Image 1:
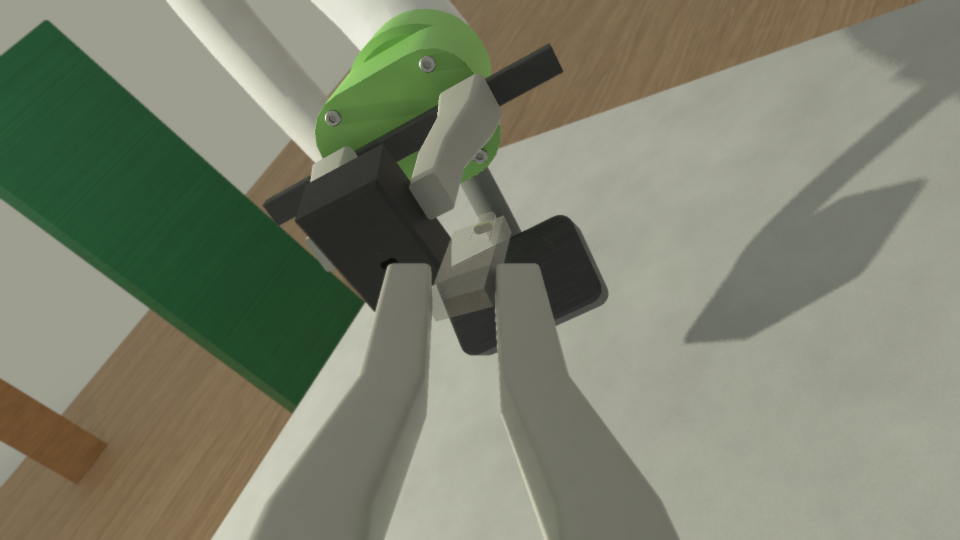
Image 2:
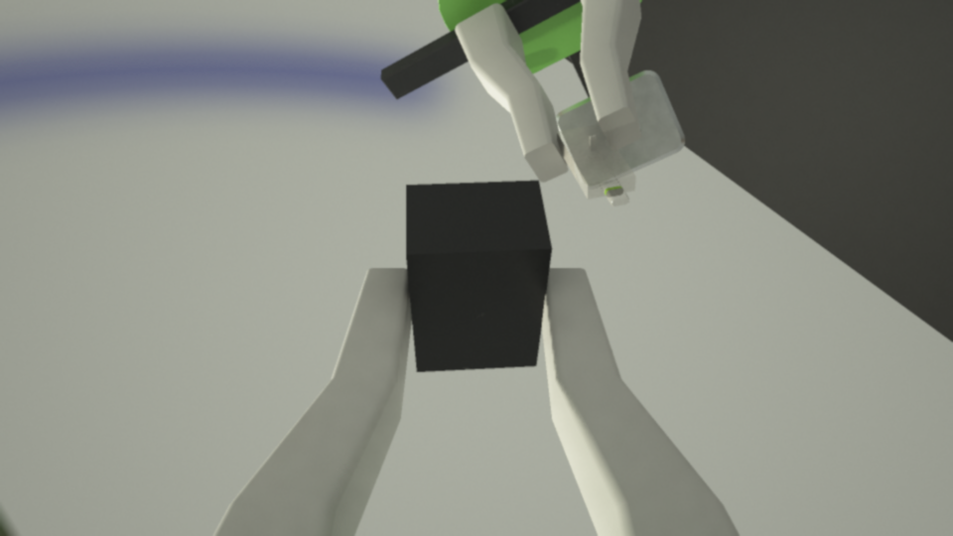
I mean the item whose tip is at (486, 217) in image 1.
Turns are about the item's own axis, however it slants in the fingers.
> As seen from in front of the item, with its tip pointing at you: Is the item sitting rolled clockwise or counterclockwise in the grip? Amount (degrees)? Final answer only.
clockwise, 25 deg
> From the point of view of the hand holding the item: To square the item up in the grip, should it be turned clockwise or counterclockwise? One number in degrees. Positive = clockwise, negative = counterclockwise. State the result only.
25
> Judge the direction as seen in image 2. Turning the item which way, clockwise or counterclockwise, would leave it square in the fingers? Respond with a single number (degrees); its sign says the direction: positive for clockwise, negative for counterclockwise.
-25
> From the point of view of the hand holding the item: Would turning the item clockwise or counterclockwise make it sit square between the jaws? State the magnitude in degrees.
clockwise, 25 deg
